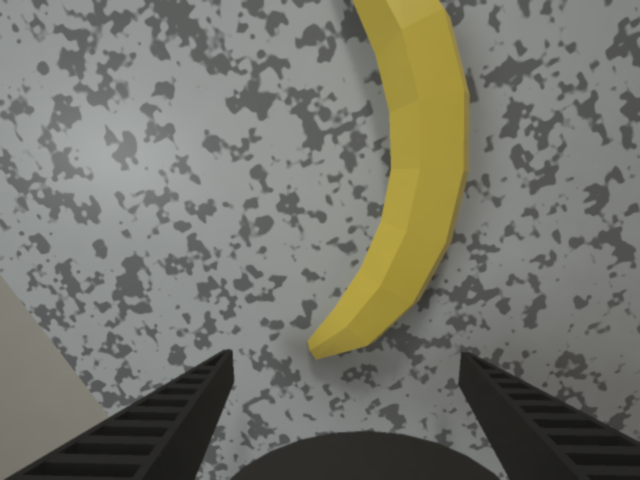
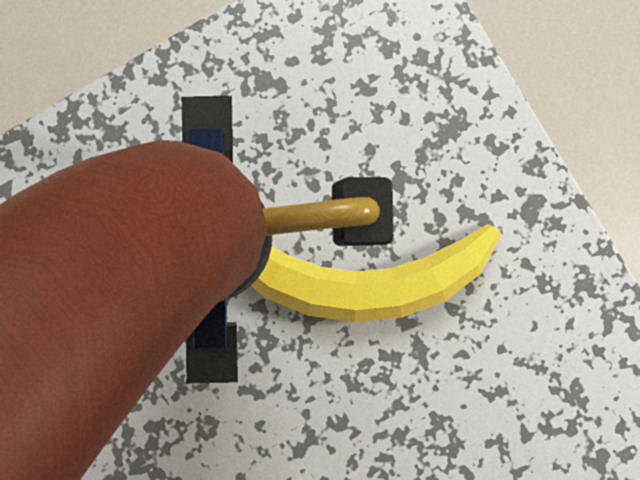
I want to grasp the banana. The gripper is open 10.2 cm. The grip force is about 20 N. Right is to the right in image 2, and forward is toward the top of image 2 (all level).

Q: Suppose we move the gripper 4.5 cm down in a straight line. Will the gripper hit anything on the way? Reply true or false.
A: true
